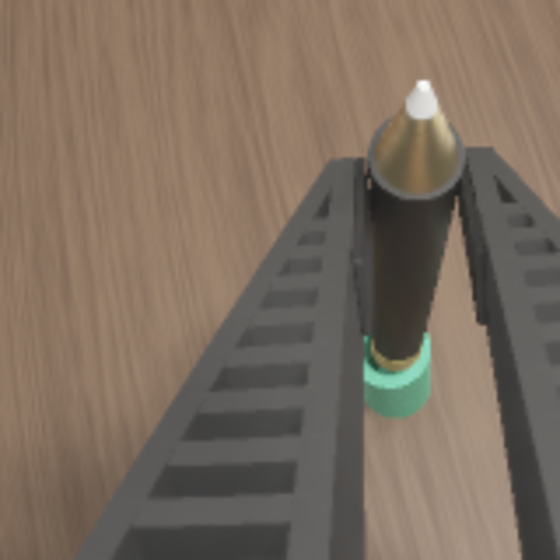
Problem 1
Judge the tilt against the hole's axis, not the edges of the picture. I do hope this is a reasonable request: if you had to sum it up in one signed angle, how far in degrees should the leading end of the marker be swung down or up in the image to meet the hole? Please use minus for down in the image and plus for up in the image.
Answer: -3°

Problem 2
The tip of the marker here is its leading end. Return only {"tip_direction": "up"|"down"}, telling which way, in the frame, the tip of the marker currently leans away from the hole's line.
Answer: {"tip_direction": "up"}

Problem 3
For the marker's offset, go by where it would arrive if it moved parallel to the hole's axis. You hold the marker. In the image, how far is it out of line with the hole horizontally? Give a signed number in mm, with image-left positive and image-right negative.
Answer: -2.1 mm

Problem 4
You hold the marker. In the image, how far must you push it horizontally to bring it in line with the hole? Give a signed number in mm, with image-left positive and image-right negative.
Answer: +2.1 mm

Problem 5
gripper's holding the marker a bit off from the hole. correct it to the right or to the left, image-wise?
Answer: to the left

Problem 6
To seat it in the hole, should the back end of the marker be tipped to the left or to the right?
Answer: left

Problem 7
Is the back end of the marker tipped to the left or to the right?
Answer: right
